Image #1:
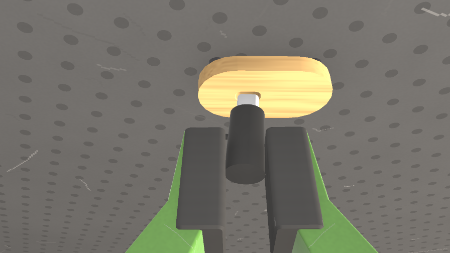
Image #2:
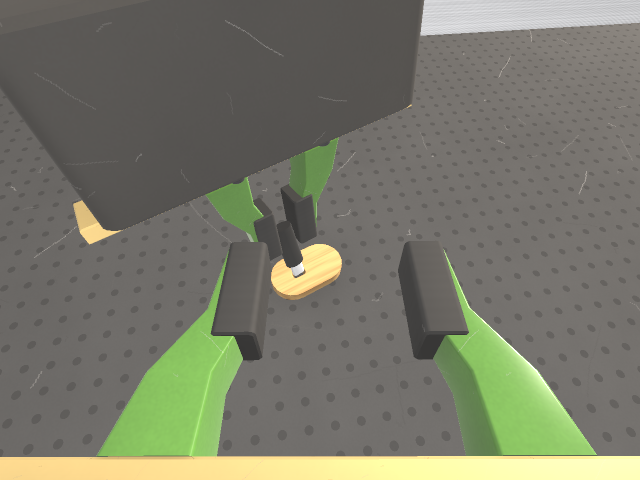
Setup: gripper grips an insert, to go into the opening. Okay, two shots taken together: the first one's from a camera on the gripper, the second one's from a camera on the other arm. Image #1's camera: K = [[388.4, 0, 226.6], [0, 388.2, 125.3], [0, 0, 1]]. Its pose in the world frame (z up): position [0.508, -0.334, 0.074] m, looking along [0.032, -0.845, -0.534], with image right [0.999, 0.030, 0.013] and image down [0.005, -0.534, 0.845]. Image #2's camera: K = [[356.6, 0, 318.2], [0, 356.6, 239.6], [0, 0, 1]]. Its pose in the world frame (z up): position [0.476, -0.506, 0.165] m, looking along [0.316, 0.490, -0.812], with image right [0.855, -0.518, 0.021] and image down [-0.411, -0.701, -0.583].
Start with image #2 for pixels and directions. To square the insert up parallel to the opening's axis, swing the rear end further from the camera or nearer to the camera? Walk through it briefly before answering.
Tip at [298, 271]
30 mm back along its center line: [281, 226]
If it were straight, that would be at [296, 237]
The difference has a component of 13.3 px further from the camera
At about 1.79 px/mm, that's 13.3 / 1.79 = 7.4 mm
Its rear end leans asin(7.4 / 30) = 14° that way, so its tip points nearer to the camera
Answer: nearer
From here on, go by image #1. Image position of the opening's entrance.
[247, 96]
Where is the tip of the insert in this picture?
[248, 98]
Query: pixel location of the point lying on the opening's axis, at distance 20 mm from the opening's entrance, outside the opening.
[251, 158]
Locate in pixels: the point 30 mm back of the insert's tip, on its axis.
[244, 174]
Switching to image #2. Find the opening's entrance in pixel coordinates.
[298, 272]
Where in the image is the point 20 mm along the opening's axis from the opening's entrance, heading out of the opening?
[297, 250]
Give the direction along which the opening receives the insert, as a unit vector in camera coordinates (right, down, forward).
[-0.02, 0.58, 0.81]
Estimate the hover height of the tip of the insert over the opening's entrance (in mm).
0.8 mm
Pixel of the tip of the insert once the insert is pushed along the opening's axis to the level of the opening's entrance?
[298, 272]
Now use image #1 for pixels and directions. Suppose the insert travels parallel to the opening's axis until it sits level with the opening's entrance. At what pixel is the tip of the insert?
[247, 96]
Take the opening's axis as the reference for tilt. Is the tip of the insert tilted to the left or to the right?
The tip is tilted to the right.
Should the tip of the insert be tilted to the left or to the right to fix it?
The tip should be tilted to the left.
